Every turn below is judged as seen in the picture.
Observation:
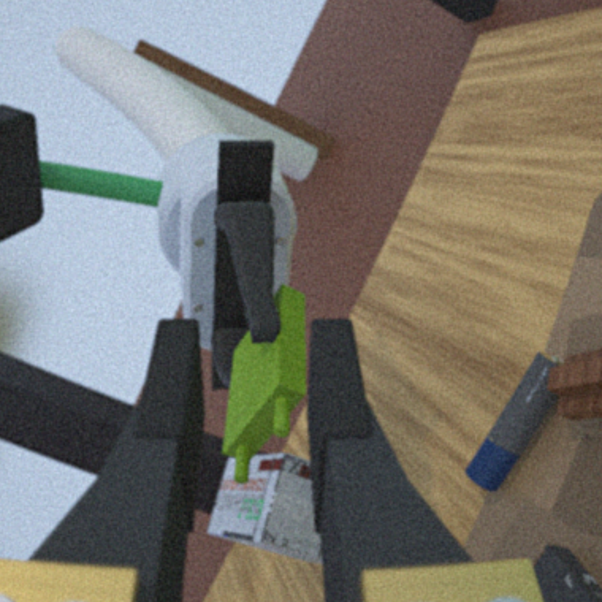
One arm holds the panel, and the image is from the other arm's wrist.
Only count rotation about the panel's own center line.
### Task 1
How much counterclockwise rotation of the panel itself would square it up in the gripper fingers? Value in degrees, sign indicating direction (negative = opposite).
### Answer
+26

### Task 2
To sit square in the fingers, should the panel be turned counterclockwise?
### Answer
Yes
